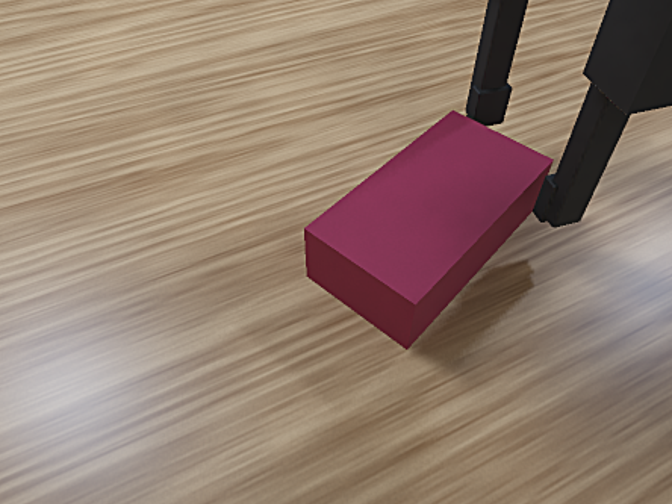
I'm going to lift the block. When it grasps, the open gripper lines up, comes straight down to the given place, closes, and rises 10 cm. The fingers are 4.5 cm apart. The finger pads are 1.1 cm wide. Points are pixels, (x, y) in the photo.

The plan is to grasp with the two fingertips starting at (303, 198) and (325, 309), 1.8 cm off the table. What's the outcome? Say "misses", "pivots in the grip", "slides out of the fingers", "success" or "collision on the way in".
slides out of the fingers
